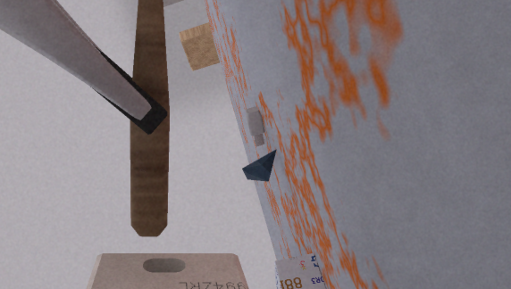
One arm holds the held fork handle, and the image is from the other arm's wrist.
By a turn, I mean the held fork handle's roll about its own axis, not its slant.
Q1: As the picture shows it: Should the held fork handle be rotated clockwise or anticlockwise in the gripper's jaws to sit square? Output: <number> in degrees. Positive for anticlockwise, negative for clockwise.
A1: 9

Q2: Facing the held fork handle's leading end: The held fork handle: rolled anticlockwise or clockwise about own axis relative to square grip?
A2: Anticlockwise

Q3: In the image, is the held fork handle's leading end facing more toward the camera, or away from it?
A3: Away
